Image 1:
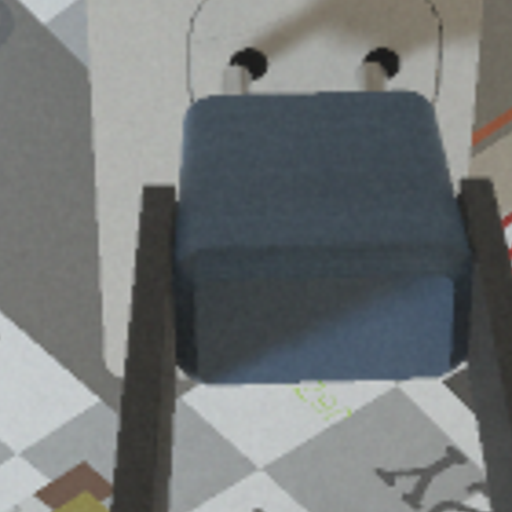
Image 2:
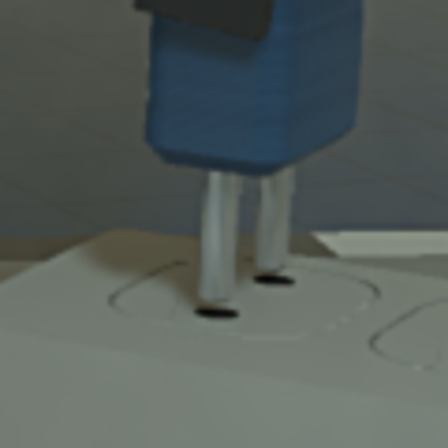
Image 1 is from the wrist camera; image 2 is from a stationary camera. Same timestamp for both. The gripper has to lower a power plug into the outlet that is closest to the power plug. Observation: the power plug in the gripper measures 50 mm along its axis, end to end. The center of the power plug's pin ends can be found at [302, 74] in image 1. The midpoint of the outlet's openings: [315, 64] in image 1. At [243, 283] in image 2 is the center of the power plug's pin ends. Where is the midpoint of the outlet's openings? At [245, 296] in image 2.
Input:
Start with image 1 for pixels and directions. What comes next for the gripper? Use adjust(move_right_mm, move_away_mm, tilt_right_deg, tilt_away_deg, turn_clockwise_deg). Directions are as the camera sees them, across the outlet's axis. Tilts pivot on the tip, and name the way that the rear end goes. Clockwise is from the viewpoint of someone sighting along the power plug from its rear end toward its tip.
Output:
adjust(1.9, -0.1, 0, -1, 1)
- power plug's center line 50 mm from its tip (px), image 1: [324, 328]
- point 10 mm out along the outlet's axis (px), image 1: [318, 103]
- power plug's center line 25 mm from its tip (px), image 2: [255, 86]
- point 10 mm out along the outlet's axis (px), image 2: [249, 218]
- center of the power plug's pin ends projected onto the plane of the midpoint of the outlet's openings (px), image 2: [242, 300]
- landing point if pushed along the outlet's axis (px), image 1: [302, 66]
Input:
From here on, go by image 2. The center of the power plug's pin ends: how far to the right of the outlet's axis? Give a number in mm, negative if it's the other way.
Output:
-0.4
